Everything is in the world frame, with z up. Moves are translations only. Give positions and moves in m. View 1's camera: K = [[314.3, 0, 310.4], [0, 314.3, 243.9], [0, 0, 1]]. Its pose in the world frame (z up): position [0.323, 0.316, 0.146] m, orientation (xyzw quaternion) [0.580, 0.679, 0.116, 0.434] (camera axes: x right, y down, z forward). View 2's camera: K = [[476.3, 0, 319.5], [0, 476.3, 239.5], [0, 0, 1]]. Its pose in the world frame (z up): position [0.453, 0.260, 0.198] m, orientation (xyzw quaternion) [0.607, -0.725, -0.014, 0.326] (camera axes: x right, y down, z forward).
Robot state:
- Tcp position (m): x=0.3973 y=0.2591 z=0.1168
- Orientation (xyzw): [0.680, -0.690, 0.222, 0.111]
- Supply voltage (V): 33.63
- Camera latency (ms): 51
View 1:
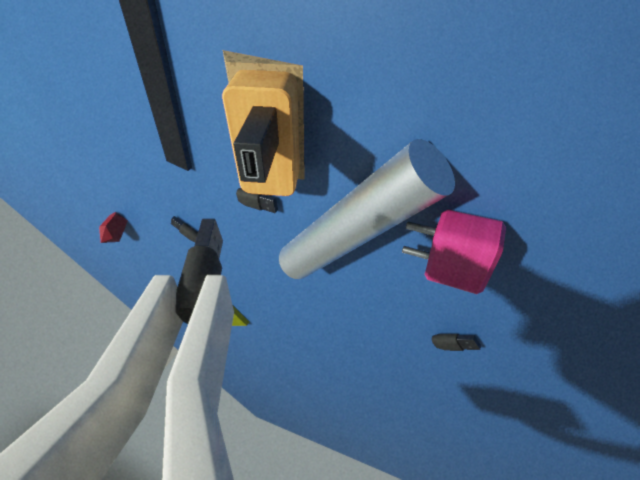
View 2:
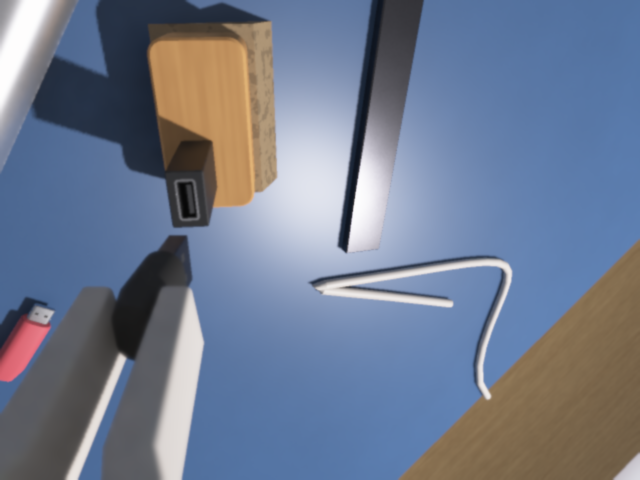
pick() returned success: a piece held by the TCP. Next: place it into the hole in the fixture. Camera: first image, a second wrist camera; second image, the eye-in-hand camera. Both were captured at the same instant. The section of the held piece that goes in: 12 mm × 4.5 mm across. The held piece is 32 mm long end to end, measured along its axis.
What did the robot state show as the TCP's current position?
x=0.3973 y=0.2591 z=0.1168
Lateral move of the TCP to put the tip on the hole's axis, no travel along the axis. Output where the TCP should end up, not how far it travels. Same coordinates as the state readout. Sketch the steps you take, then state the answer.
Now at x=0.3973 y=0.2591 z=0.1168
Move by x=-0.0008 y=0.0035 z=-0.0013
x: 0.3973 - 0.0008 = 0.3965
y: 0.2591 + 0.0035 = 0.2626
z: 0.1168 - 0.0013 = 0.1155
Final answer: x=0.3965 y=0.2626 z=0.1155
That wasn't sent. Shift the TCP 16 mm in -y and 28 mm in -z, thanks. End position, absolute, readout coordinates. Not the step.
x=0.3973 y=0.2431 z=0.0888
